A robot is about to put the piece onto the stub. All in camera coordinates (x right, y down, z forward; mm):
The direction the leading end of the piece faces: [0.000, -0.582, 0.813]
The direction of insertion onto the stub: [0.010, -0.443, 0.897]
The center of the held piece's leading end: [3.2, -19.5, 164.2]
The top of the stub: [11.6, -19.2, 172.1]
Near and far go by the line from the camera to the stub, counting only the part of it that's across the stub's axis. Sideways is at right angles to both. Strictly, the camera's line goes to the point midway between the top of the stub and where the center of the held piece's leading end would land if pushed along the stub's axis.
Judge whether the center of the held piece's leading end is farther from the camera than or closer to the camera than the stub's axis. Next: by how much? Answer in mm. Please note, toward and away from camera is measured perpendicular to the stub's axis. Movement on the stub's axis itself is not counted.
Closer, 4.6 mm

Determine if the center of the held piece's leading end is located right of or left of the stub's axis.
Left

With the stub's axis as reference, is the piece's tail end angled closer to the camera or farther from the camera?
Farther
